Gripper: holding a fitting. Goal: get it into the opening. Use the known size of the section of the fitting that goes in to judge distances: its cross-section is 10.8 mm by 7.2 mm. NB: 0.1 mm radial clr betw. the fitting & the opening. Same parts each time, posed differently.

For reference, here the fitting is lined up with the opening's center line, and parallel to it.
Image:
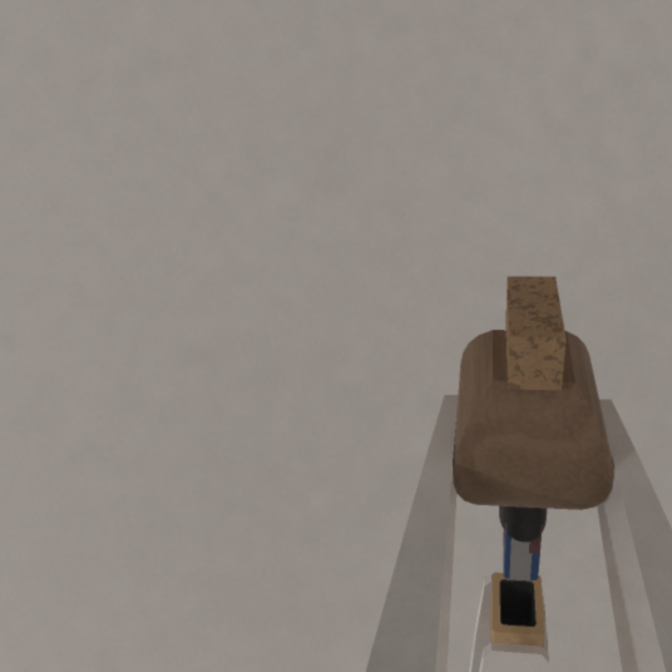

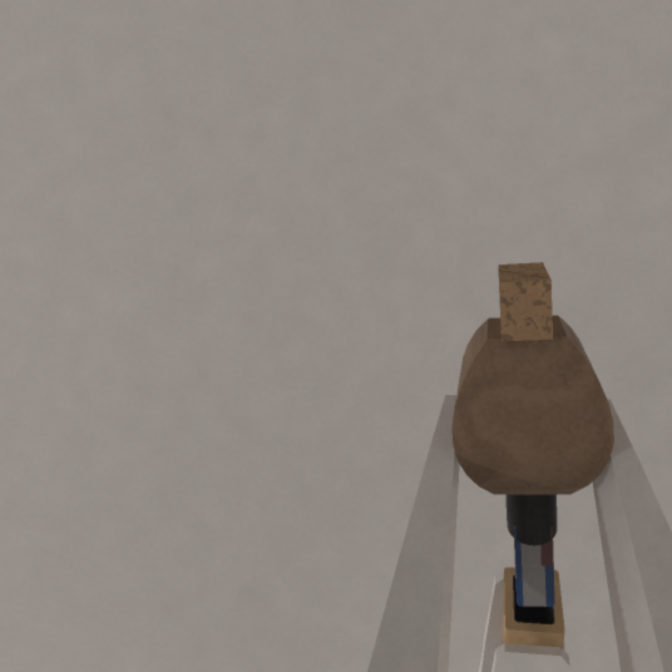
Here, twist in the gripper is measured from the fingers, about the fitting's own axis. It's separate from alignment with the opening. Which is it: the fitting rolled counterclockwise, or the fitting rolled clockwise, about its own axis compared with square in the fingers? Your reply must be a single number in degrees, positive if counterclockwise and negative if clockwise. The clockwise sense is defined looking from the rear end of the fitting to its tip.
-0.5
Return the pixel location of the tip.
(534, 589)
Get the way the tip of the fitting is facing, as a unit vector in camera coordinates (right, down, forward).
[0.07, 0.97, 0.21]
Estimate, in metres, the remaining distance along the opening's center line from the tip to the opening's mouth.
0.0047 m

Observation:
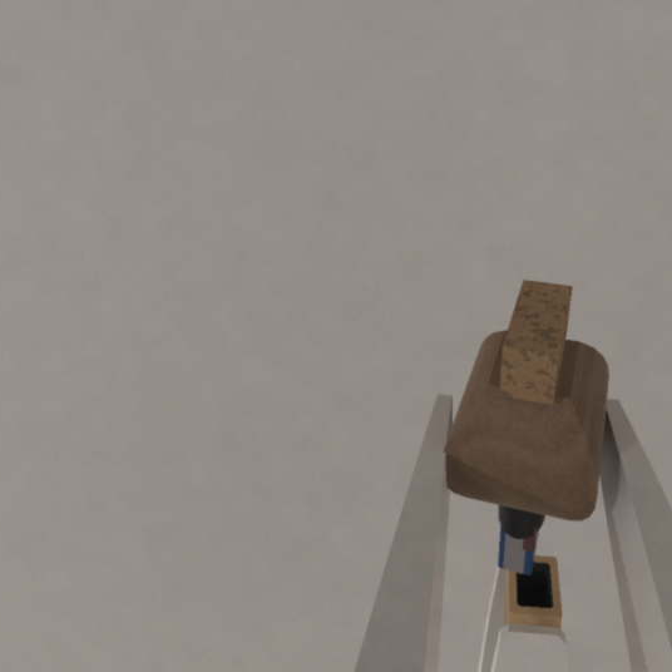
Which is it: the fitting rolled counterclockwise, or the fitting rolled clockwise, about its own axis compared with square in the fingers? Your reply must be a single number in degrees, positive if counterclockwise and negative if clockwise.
-11.5
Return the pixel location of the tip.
(518, 551)
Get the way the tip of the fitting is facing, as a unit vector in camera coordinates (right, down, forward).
[0.04, 0.81, 0.58]
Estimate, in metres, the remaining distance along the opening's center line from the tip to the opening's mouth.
0.0111 m
